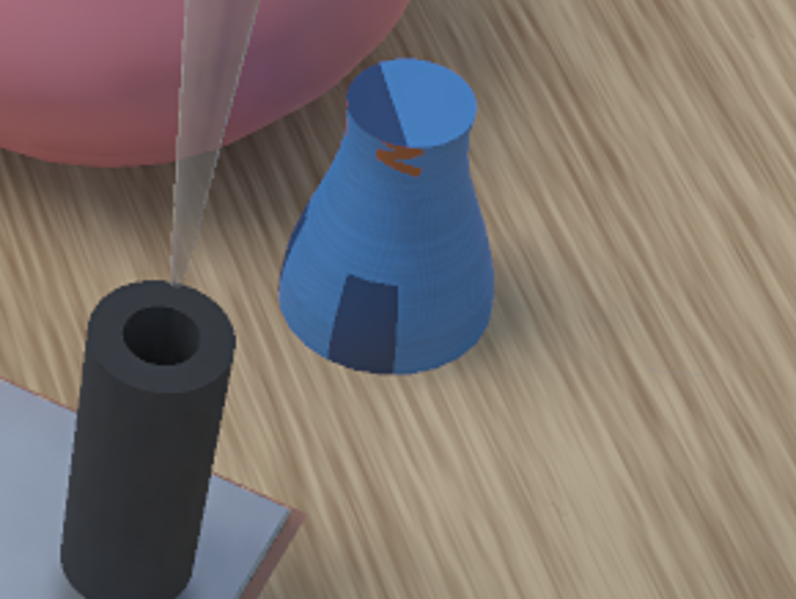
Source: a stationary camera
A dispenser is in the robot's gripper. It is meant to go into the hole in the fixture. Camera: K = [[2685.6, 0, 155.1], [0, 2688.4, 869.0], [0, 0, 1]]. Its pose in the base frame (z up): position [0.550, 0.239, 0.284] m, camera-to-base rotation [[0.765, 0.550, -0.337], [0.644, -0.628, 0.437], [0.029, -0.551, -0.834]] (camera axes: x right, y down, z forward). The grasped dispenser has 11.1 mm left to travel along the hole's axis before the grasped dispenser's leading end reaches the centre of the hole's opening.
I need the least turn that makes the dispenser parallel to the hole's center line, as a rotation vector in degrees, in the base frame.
[8, 6, -1]
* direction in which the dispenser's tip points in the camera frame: [-0.13, 0.66, 0.74]
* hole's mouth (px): [161, 335]

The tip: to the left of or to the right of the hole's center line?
right

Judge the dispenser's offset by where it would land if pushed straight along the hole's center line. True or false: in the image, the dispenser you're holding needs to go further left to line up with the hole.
True

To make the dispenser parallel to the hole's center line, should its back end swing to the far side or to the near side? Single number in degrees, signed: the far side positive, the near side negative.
-10

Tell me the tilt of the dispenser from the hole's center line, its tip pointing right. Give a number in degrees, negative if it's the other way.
0

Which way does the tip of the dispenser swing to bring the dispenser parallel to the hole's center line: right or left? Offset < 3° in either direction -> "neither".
neither

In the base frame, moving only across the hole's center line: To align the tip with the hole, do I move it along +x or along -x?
-x

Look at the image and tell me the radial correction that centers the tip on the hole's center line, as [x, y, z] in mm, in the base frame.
[-1.4, 0.7, 0.1]
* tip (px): [176, 282]
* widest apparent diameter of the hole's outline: 78 px
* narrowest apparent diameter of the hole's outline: 58 px
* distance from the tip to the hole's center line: 1.6 mm
